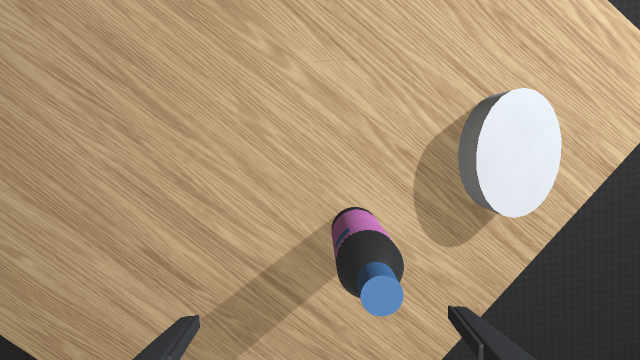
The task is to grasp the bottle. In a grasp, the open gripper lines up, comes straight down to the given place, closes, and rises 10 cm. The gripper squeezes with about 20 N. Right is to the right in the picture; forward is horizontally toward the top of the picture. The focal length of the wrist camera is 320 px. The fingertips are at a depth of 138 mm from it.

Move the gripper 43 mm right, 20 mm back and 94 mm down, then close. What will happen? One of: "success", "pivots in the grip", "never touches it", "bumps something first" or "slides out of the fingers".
success

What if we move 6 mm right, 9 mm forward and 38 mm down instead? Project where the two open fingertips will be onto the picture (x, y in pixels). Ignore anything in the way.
(235, 265) and (430, 258)

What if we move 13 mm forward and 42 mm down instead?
(226, 256) and (418, 249)

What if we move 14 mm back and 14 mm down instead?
(211, 331) and (434, 323)

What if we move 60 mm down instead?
(235, 266) and (408, 260)

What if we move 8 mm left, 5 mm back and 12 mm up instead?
(170, 349) and (439, 339)

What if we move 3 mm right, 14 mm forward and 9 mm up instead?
(198, 300) and (466, 291)
